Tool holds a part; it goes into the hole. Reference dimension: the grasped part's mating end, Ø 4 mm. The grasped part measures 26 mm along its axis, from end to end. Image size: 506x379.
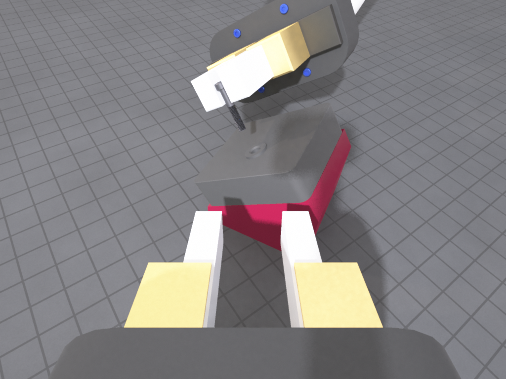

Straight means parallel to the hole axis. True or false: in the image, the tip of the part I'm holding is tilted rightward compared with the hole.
False

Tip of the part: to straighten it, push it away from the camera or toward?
Away
